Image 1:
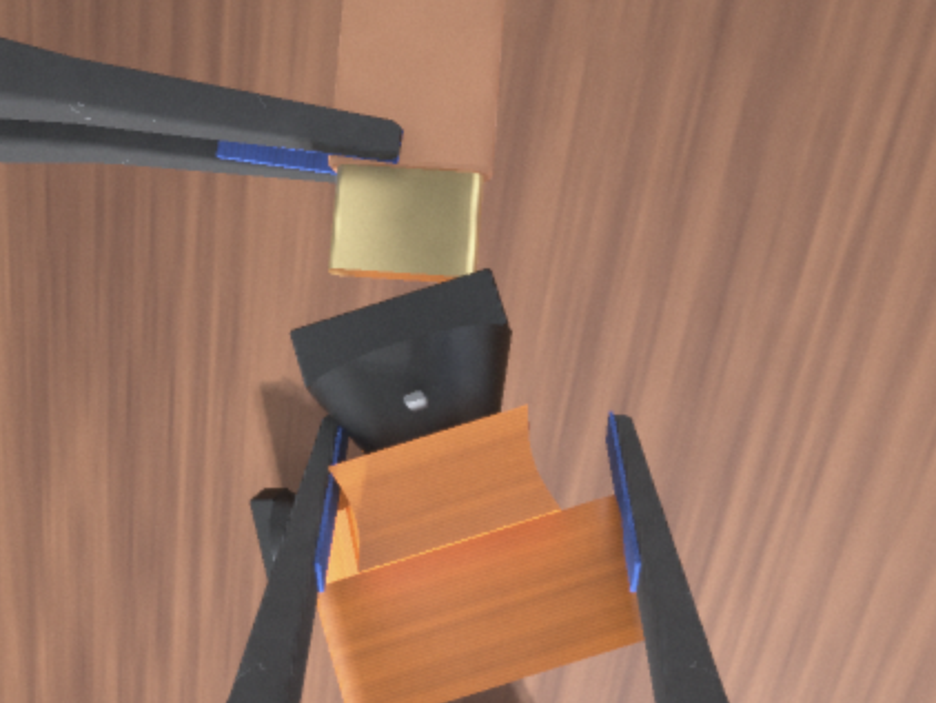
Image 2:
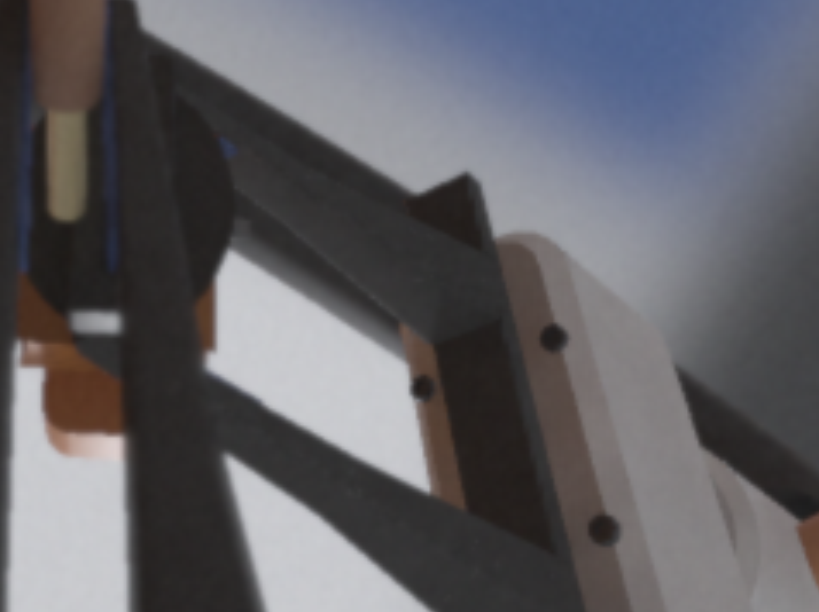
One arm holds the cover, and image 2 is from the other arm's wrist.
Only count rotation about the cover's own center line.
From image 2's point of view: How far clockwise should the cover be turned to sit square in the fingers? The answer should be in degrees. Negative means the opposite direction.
-4

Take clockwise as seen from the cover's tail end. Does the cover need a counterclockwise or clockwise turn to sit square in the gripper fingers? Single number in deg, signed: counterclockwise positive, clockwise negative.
-4

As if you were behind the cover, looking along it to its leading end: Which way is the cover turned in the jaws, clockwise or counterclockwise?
Counterclockwise

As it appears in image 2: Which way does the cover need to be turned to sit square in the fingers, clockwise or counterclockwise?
Counterclockwise
